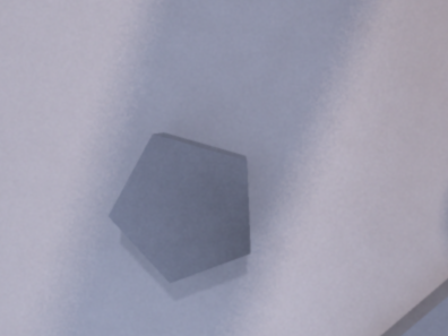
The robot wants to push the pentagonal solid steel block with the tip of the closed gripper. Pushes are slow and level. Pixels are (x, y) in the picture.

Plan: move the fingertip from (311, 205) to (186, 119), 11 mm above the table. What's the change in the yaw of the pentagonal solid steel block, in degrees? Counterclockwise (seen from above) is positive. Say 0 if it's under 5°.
47

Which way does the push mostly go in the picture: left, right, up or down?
left
